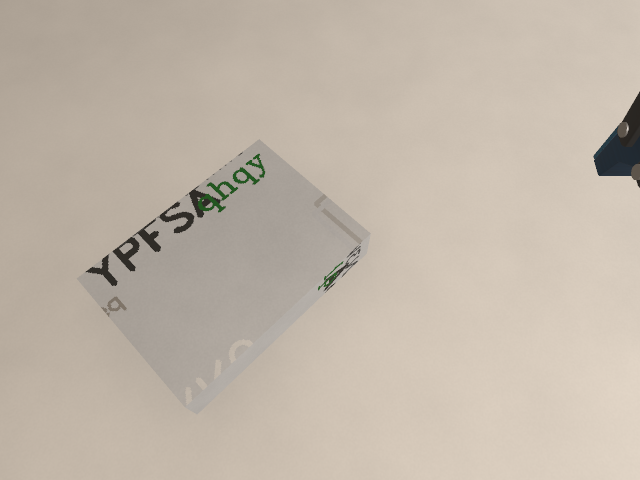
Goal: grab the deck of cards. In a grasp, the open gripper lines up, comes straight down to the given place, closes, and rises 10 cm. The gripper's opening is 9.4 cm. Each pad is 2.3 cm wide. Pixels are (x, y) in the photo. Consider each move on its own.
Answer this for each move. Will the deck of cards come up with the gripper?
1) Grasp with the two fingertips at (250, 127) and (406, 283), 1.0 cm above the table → Yes
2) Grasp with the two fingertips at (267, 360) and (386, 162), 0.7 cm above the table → No
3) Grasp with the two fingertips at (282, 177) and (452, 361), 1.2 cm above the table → No
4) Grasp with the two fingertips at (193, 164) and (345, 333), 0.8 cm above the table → Yes
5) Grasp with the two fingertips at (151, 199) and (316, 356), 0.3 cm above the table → Yes
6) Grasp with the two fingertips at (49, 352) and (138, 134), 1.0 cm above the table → No
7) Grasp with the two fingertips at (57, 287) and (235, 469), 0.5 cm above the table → Yes
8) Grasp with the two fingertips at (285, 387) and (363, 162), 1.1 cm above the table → No
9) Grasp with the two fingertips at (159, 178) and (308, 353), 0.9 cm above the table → Yes
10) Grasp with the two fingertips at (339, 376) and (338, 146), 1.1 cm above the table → No
